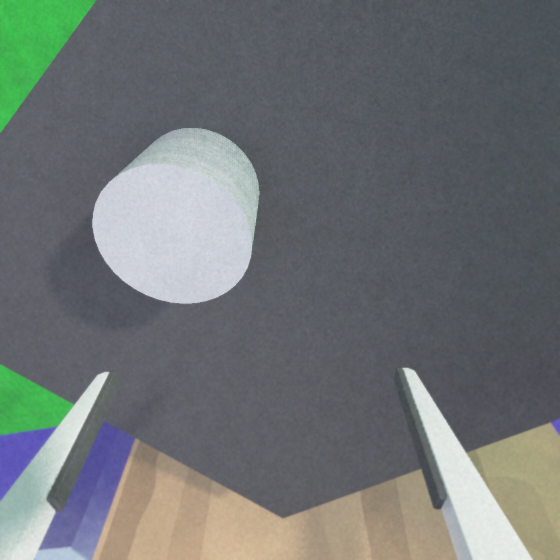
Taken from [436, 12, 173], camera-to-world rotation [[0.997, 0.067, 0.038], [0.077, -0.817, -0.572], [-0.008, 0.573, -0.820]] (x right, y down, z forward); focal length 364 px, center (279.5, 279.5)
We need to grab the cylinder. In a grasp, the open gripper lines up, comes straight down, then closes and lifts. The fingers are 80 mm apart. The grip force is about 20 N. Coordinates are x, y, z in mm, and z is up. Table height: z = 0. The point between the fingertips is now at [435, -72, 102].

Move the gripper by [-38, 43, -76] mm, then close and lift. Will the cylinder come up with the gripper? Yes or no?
No
